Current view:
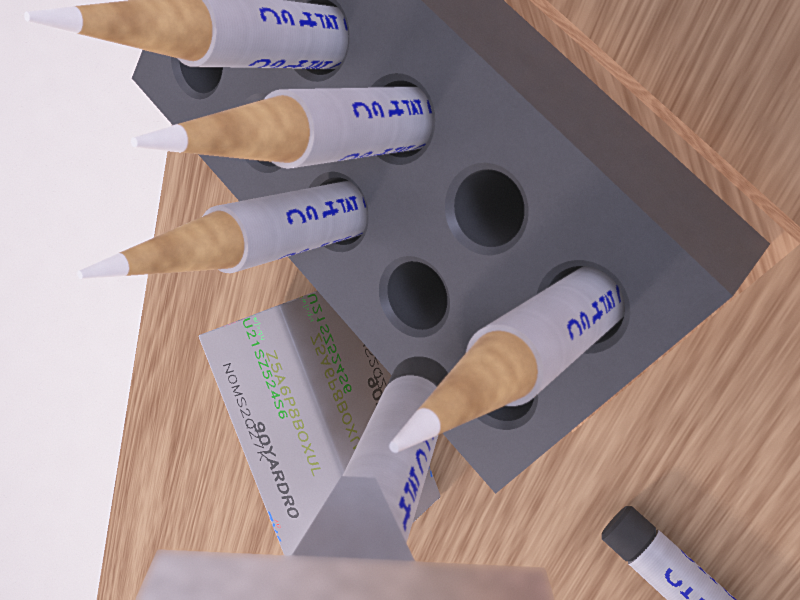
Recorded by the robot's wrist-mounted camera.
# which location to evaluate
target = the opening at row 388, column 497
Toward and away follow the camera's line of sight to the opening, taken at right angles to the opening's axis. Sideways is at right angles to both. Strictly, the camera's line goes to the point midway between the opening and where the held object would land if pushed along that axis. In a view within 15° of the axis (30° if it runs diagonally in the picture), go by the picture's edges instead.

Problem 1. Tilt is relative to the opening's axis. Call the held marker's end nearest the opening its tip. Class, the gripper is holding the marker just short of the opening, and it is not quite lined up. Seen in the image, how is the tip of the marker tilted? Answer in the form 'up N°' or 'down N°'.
up 16°
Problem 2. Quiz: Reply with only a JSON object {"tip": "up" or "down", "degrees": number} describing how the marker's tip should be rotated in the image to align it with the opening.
{"tip": "down", "degrees": 16}
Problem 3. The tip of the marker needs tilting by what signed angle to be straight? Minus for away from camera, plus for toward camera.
+15°
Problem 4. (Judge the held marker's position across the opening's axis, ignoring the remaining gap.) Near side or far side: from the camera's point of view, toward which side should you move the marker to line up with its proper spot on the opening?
Near side
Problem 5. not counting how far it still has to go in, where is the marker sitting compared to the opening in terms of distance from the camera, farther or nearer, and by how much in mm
farther, 9.9 mm
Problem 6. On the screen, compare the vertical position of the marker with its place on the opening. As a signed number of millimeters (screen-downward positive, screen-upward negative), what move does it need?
+10.4 mm
